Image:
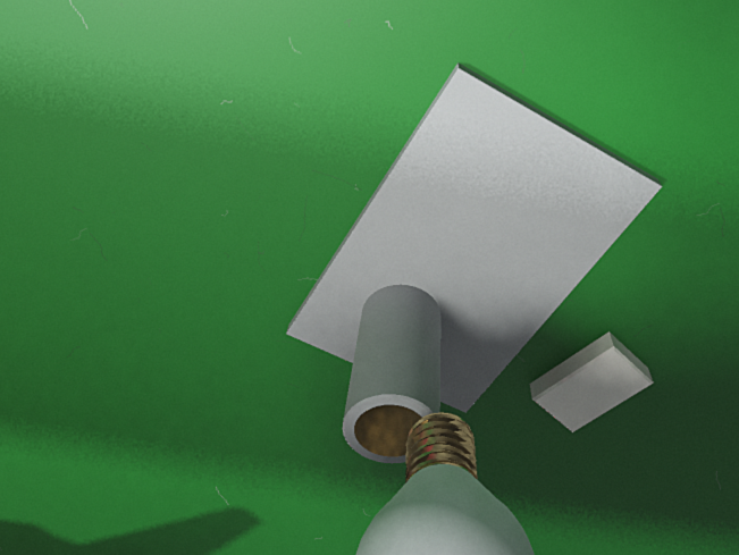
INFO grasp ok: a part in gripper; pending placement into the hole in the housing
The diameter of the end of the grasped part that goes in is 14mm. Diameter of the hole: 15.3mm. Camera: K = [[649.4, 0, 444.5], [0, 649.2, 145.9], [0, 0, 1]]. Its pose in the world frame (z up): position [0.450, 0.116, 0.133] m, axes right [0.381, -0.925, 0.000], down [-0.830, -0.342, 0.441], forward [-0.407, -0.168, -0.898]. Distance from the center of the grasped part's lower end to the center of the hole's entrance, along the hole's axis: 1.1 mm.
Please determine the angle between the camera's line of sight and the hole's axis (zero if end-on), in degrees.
50 degrees
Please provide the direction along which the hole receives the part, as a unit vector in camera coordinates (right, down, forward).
[0.00, -0.44, 0.90]
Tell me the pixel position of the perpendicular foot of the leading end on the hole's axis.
(390, 435)
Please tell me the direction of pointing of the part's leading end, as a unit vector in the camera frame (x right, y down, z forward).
[-0.03, -0.31, 0.95]
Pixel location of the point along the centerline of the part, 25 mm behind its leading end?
(443, 548)
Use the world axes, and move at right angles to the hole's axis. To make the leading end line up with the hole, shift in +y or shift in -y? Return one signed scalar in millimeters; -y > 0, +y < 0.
-9.6
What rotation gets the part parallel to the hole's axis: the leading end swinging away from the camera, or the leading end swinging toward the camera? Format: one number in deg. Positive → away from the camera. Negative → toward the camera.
-8
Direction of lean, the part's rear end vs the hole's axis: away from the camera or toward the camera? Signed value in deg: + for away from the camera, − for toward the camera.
-8
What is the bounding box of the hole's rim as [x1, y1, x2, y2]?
[354, 404, 427, 456]
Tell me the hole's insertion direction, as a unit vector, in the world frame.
[0.00, 0.00, -1.00]
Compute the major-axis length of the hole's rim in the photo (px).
74 px
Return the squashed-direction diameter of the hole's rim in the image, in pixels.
52 px
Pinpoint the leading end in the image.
(440, 438)
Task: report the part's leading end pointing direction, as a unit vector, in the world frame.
[-0.14, -0.03, -0.99]
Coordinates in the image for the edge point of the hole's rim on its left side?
(354, 429)
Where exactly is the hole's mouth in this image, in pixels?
(391, 431)
